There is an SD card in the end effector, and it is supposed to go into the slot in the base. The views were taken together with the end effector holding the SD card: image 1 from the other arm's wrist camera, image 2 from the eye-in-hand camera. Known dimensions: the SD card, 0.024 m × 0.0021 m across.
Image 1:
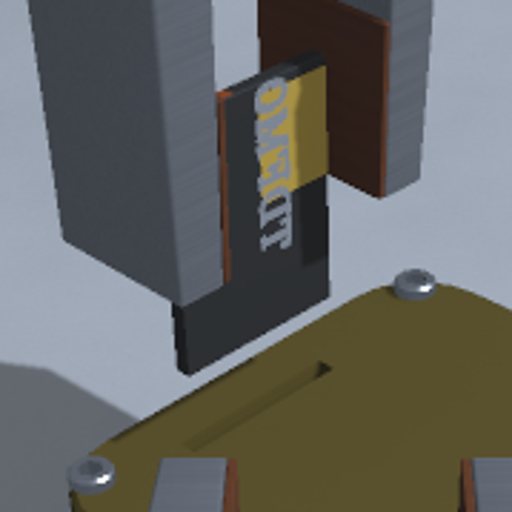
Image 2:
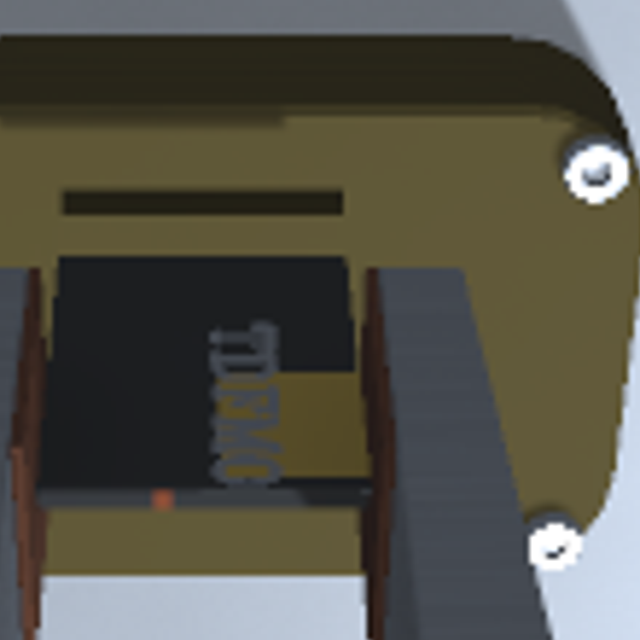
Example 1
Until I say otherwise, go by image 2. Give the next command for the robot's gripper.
It's lined up and straight, so guide it straight in.
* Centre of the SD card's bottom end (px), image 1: (255, 334)
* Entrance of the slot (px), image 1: (258, 405)
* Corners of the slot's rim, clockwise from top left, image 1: (179, 443), (319, 360), (334, 368), (194, 452)
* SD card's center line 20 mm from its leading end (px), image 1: (247, 184)
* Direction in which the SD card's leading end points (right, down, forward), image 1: [0.01, 0.76, 0.65]
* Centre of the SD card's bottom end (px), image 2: (202, 266)
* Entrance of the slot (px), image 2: (202, 202)
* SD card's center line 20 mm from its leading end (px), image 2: (203, 403)
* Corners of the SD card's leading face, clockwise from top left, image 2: (57, 255), (346, 255), (345, 277), (58, 277)
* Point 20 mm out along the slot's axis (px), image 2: (202, 327)
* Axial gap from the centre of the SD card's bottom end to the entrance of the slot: 10.5 mm
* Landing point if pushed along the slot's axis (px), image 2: (202, 203)
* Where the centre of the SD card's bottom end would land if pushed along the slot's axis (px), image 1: (259, 405)
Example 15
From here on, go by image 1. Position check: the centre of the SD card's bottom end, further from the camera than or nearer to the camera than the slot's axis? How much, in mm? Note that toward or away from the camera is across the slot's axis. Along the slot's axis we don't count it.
0.1 mm nearer
